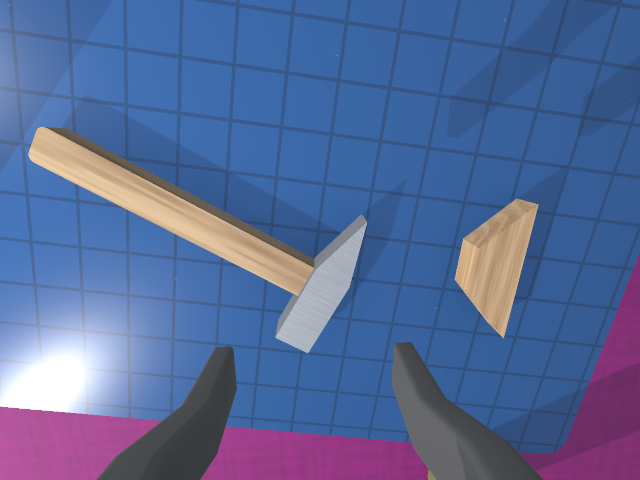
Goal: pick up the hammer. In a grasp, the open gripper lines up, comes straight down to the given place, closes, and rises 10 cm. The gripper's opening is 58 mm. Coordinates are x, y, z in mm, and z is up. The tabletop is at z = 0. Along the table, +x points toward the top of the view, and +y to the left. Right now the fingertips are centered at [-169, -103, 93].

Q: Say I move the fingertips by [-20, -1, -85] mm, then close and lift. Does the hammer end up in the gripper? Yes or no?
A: Yes
